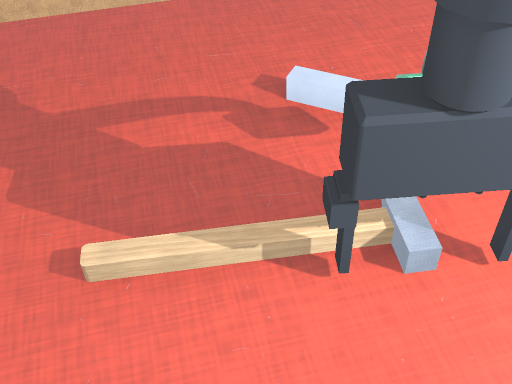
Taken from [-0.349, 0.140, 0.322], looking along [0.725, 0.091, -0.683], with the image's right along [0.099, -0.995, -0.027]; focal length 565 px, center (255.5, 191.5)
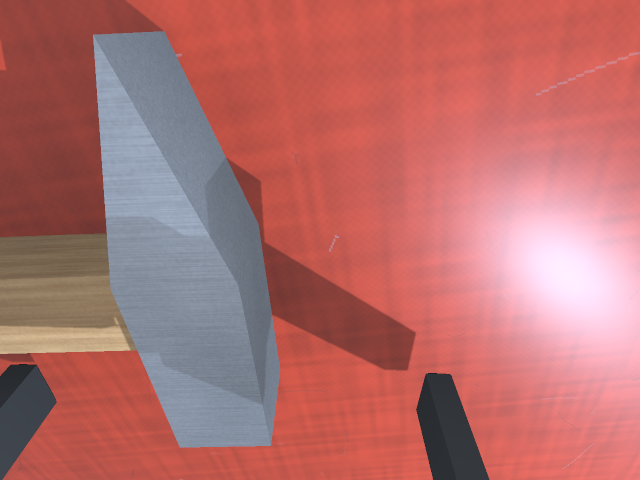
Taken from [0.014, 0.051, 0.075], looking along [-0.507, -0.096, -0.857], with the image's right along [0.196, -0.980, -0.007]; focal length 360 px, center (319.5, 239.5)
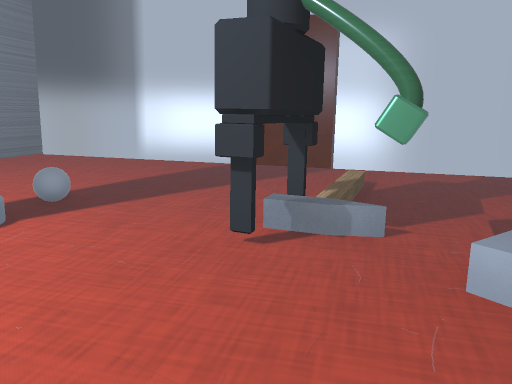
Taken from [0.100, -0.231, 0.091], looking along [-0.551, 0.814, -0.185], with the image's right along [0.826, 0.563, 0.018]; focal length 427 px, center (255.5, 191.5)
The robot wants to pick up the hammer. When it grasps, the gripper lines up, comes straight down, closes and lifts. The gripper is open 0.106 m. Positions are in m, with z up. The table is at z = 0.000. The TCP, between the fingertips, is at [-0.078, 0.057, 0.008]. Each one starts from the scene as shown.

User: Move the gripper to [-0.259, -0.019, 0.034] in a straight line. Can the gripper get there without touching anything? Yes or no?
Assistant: Yes

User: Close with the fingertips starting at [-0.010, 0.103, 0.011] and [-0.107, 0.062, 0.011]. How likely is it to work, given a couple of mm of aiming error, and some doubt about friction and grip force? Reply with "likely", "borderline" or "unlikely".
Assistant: borderline

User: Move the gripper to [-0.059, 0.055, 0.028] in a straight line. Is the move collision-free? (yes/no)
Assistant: yes

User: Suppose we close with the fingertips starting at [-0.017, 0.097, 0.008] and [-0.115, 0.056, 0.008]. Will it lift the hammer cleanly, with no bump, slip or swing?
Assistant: Yes

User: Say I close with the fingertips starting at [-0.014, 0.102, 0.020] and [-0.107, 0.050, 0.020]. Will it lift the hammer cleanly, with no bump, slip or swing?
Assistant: No.

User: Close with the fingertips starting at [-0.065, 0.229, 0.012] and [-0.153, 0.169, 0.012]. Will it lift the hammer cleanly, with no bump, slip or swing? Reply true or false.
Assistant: false

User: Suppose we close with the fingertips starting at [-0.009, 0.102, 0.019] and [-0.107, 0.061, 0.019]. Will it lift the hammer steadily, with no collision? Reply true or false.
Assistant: false

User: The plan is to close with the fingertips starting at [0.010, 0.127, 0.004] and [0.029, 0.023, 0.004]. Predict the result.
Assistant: The fingers miss it, and close on air.

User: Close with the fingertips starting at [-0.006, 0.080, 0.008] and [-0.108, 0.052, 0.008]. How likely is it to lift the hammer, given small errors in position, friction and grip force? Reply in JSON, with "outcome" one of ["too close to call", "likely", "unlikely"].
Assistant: {"outcome": "unlikely"}
